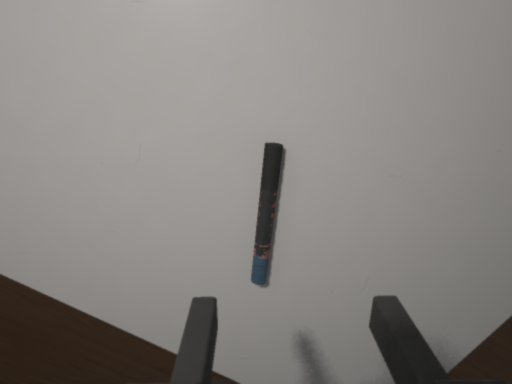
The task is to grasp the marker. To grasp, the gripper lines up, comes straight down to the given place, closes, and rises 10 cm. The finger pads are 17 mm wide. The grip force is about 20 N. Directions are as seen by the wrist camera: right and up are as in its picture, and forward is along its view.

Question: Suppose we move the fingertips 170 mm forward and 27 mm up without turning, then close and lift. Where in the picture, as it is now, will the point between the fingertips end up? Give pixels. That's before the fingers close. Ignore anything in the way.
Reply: (272, 216)

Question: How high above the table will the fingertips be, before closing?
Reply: 6 mm

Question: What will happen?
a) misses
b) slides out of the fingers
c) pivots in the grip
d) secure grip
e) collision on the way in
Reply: d
